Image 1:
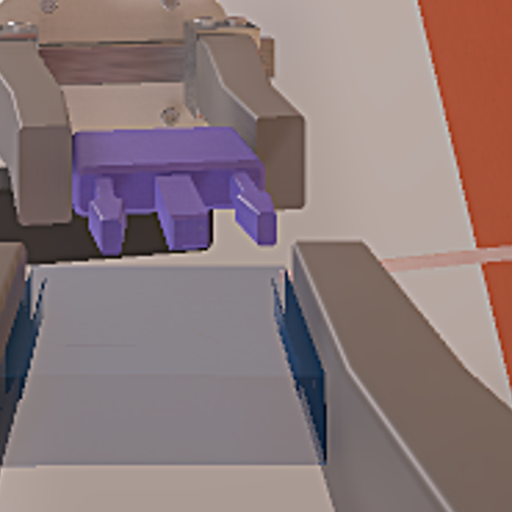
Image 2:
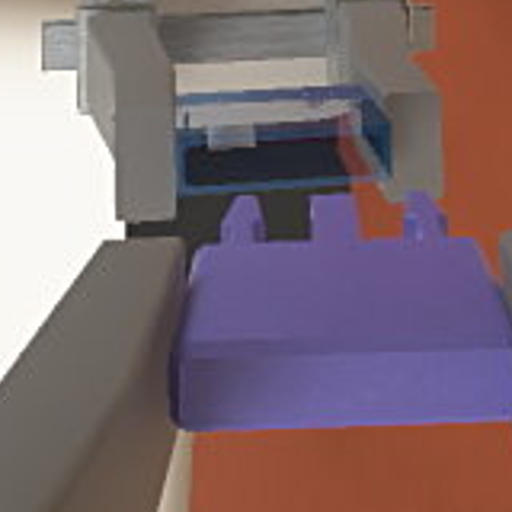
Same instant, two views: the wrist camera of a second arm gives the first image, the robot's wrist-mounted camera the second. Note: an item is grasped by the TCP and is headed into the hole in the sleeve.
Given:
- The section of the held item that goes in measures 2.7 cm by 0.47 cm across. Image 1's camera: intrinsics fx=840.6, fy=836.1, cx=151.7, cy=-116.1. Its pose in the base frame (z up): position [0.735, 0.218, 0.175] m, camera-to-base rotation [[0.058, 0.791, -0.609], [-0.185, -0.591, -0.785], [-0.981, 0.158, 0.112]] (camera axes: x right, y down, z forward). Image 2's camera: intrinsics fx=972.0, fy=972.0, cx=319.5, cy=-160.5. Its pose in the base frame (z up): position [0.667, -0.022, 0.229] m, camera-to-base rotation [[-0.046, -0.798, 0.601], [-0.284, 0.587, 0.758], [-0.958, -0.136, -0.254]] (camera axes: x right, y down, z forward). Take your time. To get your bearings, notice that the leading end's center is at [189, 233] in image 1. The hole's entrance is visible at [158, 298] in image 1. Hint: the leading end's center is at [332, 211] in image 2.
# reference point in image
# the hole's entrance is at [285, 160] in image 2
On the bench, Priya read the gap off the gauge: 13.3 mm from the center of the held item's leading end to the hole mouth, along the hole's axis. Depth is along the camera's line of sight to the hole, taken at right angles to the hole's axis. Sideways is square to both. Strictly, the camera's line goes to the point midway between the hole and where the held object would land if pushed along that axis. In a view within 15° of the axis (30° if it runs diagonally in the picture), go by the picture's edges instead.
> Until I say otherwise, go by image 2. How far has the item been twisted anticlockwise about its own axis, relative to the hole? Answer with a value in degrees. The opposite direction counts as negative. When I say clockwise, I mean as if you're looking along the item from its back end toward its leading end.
0
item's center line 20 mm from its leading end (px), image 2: [339, 281]
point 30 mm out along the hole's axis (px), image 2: [314, 246]
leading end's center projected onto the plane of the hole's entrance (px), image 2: [317, 176]
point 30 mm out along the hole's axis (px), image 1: [156, 208]
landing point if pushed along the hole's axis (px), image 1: [195, 276]
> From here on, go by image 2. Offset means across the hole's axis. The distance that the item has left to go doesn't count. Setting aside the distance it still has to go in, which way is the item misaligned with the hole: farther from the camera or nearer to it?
Farther
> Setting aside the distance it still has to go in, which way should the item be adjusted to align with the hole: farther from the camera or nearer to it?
Nearer
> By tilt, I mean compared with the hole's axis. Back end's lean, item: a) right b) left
b
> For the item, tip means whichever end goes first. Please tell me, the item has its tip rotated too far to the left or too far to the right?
Too far to the right.
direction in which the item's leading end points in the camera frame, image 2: [-0.02, 0.01, 1.00]
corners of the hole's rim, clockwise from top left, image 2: [183, 145], [383, 133], [384, 173], [184, 187]
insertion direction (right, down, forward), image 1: [0.00, -0.02, -1.00]
